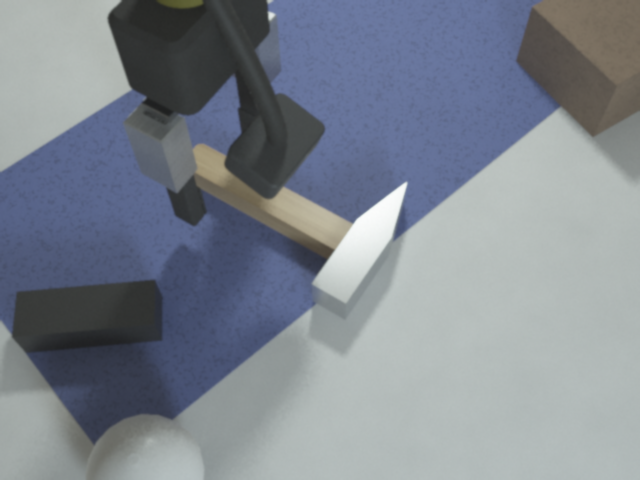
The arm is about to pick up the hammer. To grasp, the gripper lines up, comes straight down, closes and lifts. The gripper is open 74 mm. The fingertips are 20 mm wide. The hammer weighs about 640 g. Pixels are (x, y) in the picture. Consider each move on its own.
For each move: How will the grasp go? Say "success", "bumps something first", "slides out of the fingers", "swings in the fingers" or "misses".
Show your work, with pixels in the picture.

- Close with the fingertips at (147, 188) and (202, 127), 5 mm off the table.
Way in: clear.
Between the pads: nothing. They close 6 mm to the side of it.
Answer: misses

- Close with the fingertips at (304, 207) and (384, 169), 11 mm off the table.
Way in: a finger hits the hammer at (308, 210).
Answer: bumps something first
